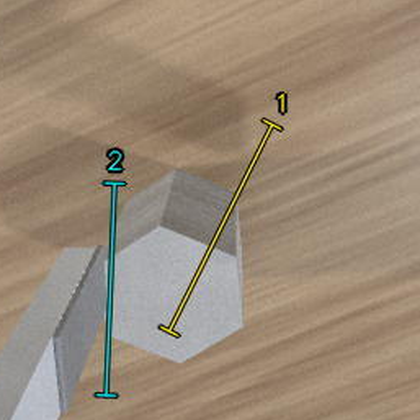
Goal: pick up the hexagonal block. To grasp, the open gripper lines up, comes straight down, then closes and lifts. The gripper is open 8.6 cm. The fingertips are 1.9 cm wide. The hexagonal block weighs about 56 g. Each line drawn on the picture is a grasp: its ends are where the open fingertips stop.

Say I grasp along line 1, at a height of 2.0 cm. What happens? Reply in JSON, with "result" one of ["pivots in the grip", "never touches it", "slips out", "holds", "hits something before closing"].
{"result": "holds"}
